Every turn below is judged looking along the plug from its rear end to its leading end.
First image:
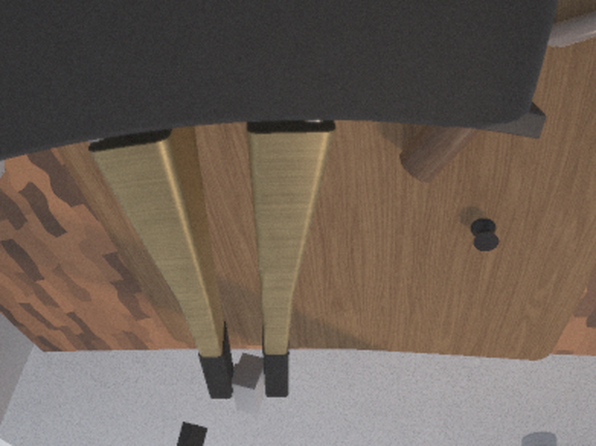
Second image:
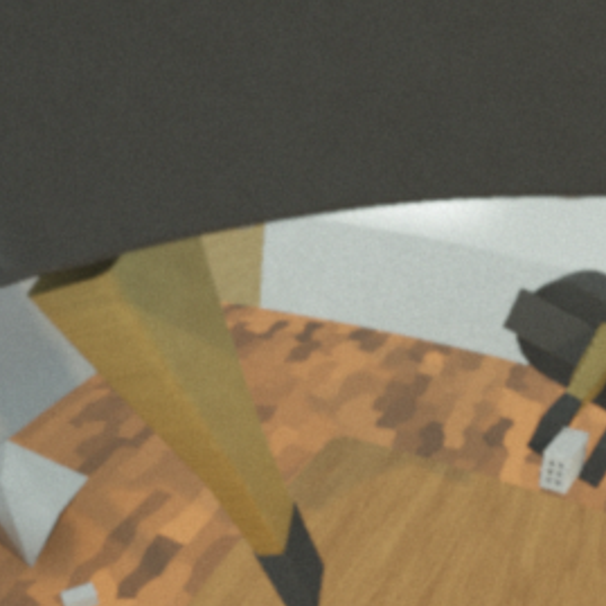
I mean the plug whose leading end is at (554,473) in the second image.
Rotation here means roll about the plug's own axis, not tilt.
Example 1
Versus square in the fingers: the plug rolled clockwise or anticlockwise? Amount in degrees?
clockwise, 18 deg
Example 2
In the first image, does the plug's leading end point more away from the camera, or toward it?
away
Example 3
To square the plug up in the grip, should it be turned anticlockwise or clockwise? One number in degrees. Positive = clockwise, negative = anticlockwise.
-18
